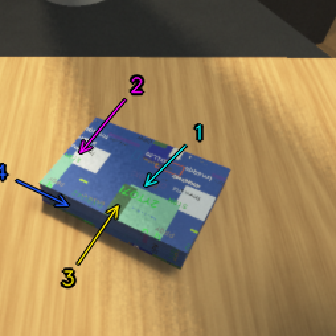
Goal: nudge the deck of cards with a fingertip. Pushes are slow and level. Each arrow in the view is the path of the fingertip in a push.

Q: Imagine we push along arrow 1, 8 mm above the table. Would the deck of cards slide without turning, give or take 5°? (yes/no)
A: no
